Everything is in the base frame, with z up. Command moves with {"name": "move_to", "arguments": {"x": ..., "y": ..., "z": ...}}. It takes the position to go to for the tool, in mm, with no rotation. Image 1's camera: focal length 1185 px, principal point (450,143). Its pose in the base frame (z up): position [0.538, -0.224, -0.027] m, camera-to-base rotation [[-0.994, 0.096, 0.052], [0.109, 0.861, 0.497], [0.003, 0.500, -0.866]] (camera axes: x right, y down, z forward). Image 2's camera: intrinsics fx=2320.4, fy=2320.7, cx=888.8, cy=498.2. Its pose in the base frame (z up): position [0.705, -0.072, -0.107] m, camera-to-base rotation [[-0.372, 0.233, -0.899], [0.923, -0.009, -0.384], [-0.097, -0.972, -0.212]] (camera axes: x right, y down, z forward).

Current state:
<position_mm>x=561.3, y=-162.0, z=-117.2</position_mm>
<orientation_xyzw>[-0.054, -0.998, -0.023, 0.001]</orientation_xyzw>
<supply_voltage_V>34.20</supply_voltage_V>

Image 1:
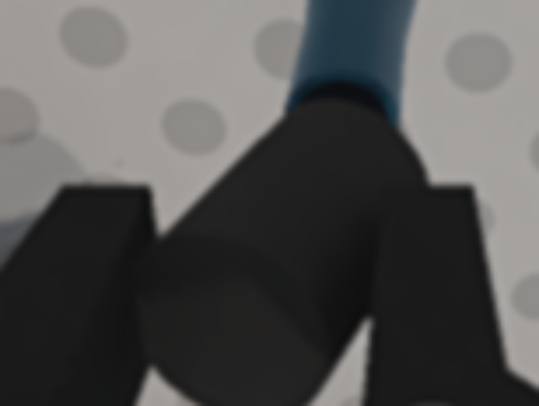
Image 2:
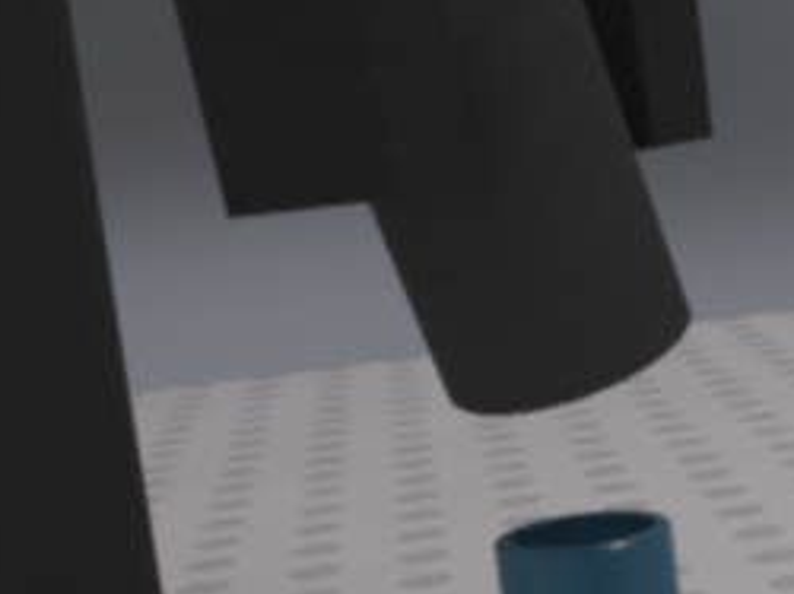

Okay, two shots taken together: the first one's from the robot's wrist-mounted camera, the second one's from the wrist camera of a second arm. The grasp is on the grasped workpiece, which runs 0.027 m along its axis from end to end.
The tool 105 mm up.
{"name": "move_to", "arguments": {"x": 561.3, "y": -162.0, "z": -12.2}}
